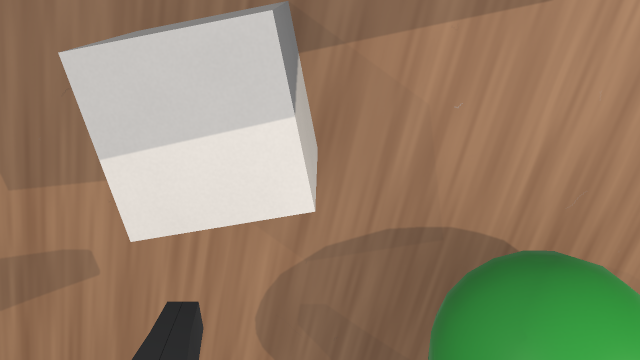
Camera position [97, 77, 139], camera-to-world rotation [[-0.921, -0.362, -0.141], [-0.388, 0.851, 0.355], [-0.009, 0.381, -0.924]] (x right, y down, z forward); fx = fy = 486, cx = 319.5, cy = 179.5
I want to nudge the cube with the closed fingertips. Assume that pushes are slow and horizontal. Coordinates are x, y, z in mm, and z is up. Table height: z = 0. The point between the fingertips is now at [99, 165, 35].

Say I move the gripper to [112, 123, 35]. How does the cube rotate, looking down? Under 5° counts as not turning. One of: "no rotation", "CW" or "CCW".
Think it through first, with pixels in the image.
The push goes from [186, 311] to [185, 156].
In the image, it goes mostly up.
The center of mass is at [216, 111]. Projected to the push's height, it's at [203, 125].
The push's line passes left of the center of mass.
Pushing up, left of the center of mass, turns it clockwise.
Answer: CW

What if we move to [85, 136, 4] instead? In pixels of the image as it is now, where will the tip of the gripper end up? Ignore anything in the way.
[286, 191]

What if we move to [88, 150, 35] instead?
[246, 282]

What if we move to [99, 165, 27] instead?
[194, 293]

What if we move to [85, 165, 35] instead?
[239, 329]

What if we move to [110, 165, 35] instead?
[148, 298]

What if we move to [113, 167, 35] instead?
[133, 300]
